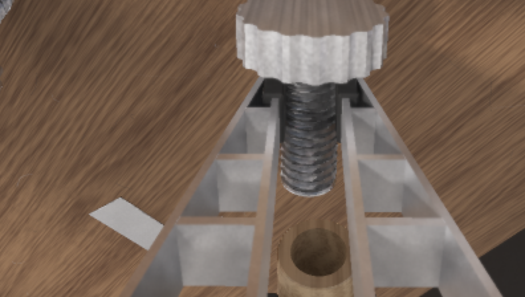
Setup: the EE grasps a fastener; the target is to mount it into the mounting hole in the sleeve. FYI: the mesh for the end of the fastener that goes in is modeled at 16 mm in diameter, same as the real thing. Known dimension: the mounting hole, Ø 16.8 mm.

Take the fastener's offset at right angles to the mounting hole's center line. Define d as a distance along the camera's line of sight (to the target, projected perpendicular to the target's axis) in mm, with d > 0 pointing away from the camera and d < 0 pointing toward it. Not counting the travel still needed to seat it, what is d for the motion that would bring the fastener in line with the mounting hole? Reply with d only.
-1.1
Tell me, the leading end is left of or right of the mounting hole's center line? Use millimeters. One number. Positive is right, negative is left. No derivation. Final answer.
-3.0
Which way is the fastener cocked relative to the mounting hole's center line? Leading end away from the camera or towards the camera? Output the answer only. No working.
Towards
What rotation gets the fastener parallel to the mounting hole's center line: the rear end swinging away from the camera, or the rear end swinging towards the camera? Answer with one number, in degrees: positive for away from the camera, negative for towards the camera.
-6
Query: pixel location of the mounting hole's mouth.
[318, 251]
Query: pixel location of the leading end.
[308, 179]
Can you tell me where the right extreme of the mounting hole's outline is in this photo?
[346, 251]
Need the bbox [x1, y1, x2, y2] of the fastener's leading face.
[282, 163, 334, 196]
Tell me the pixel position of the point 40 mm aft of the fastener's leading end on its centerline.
[311, 46]
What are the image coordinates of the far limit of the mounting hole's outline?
[318, 228]
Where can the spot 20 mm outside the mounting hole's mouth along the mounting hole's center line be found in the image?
[319, 198]
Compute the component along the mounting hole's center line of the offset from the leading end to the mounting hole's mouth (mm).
25.7 mm
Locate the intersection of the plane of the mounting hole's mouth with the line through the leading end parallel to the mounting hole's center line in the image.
[308, 247]
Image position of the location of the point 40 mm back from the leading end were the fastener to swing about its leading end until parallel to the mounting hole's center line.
[308, 53]
